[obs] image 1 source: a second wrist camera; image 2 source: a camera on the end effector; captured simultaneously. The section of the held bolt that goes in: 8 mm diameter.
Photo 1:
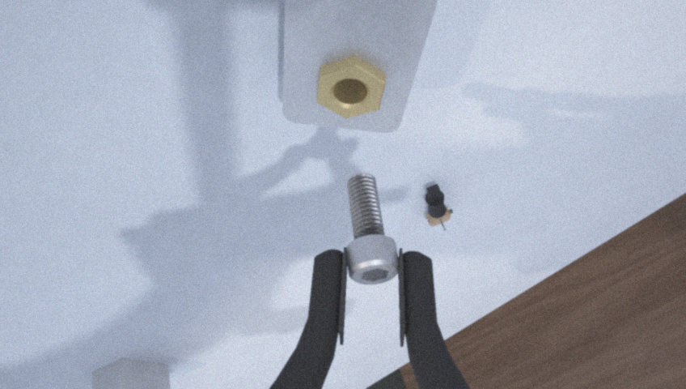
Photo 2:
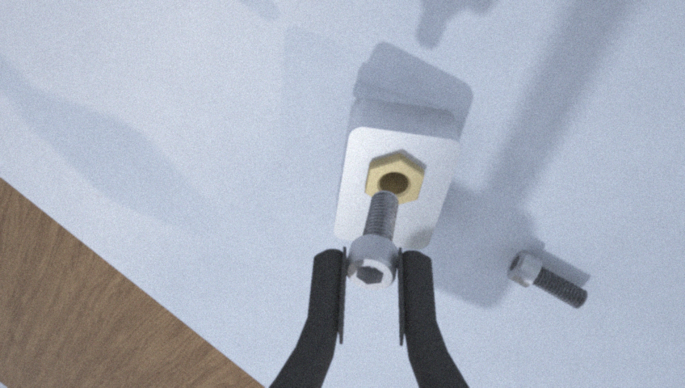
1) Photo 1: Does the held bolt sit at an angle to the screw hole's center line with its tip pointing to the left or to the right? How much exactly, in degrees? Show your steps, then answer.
Tip at (361, 180)
20 mm back along its center line: (370, 246)
If it were straight, that would be at (359, 246)
The difference has a component of 11.6 px to the right
At about 4.07 px/mm, that's 11.6 / 4.07 = 2.9 mm
Its tail end leans asin(2.9 / 20) = 8° that way, so its tip points to the left
=> left, 8 deg
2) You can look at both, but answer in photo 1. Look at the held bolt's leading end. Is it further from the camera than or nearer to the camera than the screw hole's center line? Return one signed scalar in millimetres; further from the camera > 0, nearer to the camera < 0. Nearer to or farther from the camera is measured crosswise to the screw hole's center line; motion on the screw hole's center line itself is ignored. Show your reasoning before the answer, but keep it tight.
Photo 1: tip at (361, 180), screw hole at (350, 93)
Photo 2: tip at (385, 200), screw hole at (394, 185)
Let g be the gap along the axis, d the offset away from photo 1's camera, and s the offset to the right in photo 1
s ≈ 4.0 mm
In photo 1 it looks 22.7 mm out along the axis: 0.69 g + 0.72 d - 0.01 s = 22.7
In photo 2 it looks 4.3 mm out along the axis: 0.63 g - 0.77 d - 0.09 s = 4.3
Solving: g = 21.2 mm, d = 11.3 mm
=> 11.3
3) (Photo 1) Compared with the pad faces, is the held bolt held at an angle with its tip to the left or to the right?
left
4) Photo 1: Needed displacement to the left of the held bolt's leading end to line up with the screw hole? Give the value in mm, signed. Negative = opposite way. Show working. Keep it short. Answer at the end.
Tip at (361, 180), screw hole at (350, 93)
Gap along the axis ≈ 21.1 mm
Pushed straight in, it lands at (363, 122)
Its miss has a component of 14.0 px to the right
Scale that way ≈ 3.54 px/mm
Offset = 14.0 / 3.54 = 4.0 mm
=> 4.0
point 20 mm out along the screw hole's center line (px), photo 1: (347, 150)
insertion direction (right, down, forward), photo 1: [0.05, -0.82, 0.57]
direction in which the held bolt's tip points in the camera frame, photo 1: [-0.10, -0.82, 0.56]
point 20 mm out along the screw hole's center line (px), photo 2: (395, 228)
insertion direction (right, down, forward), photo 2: [0.05, -0.65, 0.76]
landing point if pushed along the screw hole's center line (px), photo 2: (384, 156)
